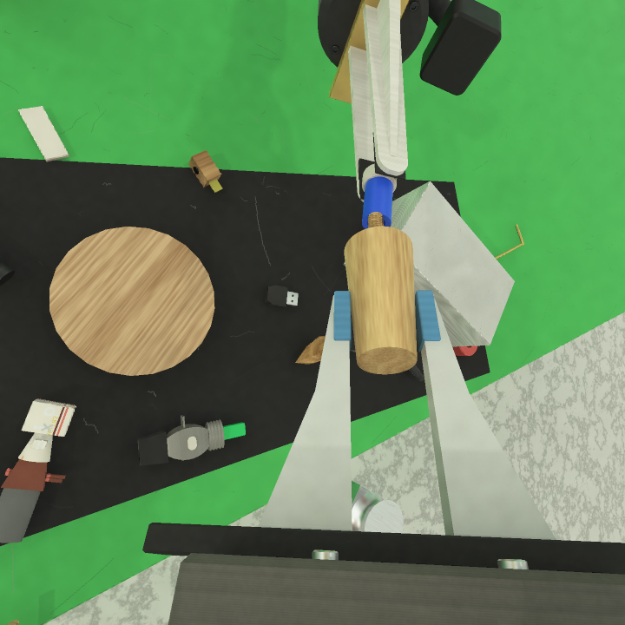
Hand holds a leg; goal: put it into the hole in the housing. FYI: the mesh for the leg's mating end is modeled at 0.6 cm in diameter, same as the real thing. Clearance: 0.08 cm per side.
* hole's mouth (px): (376, 223)
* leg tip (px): (375, 216)
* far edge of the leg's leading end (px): (375, 222)
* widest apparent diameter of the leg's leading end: 14 px
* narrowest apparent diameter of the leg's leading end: 11 px
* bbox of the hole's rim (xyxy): [367, 217, 385, 229]
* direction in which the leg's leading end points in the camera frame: [0.04, -0.82, 0.57]
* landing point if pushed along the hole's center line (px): (375, 213)
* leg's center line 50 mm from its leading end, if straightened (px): (367, 328)
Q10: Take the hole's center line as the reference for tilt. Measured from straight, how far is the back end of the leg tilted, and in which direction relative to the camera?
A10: 9°, toward the camera
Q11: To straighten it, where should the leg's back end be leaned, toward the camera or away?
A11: It should be leaned away from the camera.
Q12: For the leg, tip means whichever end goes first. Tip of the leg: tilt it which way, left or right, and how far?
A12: 6° to the right
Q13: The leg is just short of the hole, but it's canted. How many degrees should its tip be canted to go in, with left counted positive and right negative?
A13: -6°
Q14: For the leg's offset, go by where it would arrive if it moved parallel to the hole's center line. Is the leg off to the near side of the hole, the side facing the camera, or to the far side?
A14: near
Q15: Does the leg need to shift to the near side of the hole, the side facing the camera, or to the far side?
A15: far
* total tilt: 10 degrees
